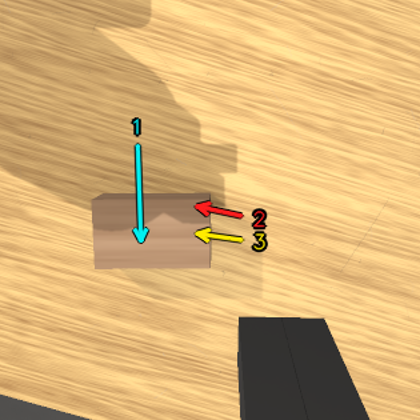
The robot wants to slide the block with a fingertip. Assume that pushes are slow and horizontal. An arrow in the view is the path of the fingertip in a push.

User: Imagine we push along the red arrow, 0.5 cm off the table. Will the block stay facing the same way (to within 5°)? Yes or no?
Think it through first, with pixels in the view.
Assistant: The push goes from [240, 215] to [197, 206].
In the view, it goes mostly left.
The center of mass is at [154, 229].
The push's line passes above the center of mass.
Pushing left, above the center of mass, turns it counterclockwise.
Answer: No
